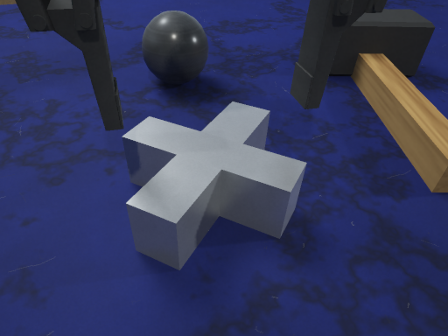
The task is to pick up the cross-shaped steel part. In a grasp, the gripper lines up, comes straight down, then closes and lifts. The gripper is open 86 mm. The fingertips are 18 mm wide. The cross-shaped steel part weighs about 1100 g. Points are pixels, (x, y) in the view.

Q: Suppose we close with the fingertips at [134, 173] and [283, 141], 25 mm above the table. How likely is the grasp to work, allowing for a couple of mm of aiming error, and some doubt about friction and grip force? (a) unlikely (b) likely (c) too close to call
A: b
